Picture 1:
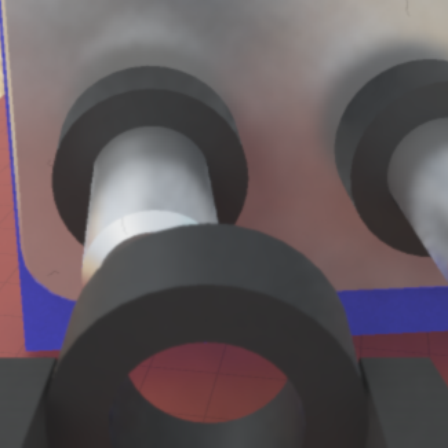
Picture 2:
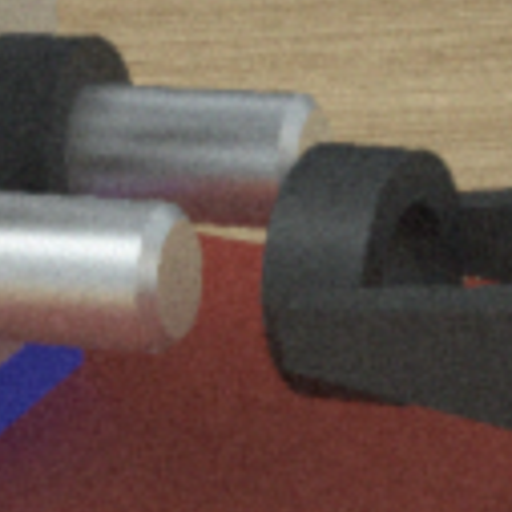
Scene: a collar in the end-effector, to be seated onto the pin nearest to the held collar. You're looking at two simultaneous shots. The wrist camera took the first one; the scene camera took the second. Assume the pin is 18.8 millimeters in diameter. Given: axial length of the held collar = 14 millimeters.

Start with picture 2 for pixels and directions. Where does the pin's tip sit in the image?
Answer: (179, 279)
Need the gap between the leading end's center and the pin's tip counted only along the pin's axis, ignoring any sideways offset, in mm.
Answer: 16 mm
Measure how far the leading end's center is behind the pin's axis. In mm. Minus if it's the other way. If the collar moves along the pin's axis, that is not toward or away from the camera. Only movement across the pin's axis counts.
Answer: +5
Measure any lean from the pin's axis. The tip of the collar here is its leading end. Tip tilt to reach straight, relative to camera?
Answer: 5° toward the camera.
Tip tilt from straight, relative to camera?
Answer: 5° away from the camera.
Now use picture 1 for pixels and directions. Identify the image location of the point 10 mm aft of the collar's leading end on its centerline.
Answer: (207, 405)
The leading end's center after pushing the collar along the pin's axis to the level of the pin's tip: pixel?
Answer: (199, 279)
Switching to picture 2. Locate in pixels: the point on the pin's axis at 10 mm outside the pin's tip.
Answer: (253, 284)
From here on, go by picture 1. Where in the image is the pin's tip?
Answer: (154, 283)
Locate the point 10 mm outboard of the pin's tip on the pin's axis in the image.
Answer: (156, 325)
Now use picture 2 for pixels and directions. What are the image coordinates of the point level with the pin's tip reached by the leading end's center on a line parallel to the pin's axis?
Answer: (197, 262)
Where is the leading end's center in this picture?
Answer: (316, 269)
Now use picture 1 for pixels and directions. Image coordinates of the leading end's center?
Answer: (209, 350)
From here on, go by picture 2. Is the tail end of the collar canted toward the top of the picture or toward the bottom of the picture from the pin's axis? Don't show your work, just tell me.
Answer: Down
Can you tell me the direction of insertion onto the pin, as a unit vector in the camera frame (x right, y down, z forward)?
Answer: [-0.94, -0.11, 0.33]
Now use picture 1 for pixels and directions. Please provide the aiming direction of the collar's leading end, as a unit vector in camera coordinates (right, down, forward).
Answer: [0.00, -0.32, 0.95]
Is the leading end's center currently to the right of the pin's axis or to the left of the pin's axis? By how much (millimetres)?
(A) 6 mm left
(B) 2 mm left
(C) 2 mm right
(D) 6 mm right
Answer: D
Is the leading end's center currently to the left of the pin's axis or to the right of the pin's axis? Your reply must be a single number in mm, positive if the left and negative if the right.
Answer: -6
